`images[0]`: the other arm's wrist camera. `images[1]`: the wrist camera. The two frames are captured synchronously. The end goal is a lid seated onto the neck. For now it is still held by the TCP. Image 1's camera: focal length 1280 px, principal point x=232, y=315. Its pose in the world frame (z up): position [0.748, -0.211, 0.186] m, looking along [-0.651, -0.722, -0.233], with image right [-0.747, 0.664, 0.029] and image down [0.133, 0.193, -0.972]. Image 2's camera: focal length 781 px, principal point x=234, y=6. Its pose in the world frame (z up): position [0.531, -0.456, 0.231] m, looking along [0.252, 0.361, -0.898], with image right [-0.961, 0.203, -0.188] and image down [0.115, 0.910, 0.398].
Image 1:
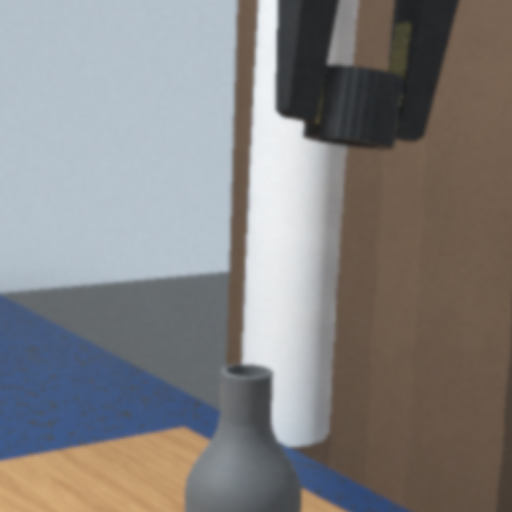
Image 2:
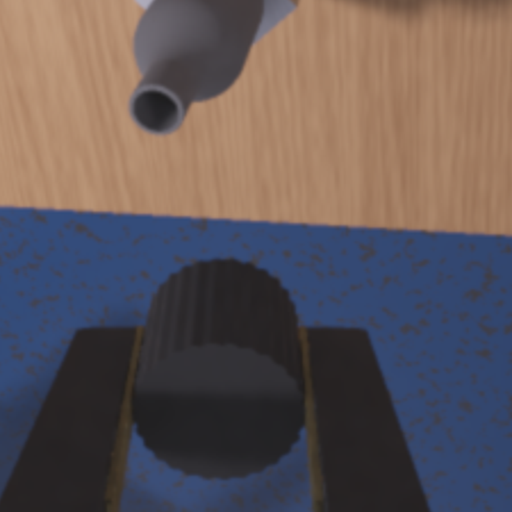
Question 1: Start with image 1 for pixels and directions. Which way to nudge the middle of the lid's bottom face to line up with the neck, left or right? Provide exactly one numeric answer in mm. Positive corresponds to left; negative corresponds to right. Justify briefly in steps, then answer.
Leading end at x=347, y=142, neck at x=247, y=370
Gap along the axis ≈ 44.8 mm
Pushed straight on, it lands at x=337, y=359
Its miss has a component of 89.1 px right
Scale that way ≈ 4.92 px/mm
Offset = 89.1 / 4.92 = 18.1 mm
Answer: 18.1

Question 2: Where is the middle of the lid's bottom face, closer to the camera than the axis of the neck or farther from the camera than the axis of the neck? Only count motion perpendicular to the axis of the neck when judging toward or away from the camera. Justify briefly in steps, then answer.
Image 1: leading end at x=347, y=142, neck at x=247, y=370
Image 2: leading end at x=222, y=321, neck at x=155, y=111
Let g be the gap along the axis, d the offset away from image 1's camera, and s the offset to the right in image 1
s ≈ 18.1 mm
In image 1 it looks 46.0 mm out along the axis: 0.96 g + 0.27 d - 0.01 s = 46.0
In image 2 it looks 18.6 mm out along the axis: 0.58 g - 0.81 d + 0.1 s = 18.6
Solving: g = 44.9 mm, d = 11.4 mm
Answer: farther

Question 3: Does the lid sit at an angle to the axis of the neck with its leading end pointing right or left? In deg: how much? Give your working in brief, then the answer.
Leading end at x=347, y=142
10 mm back along its center line: x=354, y=92
If it were straight, that would be at x=350, y=92
The difference has a component of 4.7 px right
At about 5.07 px/mm, that's 4.7 / 5.07 = 0.9 mm
Its tail end leans asin(0.9 / 10) = 5° that way, so its leading end points left
Answer: left, 5°

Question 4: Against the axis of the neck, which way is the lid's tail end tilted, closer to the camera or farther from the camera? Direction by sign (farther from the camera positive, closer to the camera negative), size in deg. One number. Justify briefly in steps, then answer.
If it were straight, the lid would be seen about 84° from end-on
It's seen about 95° from end-on
Its tail end leans 95 - 84 = 11° farther from the camera, so its leading end points closer to the camera
Answer: 11
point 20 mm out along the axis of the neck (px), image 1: x=250, y=272
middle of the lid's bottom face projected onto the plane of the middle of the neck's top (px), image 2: x=274, y=125
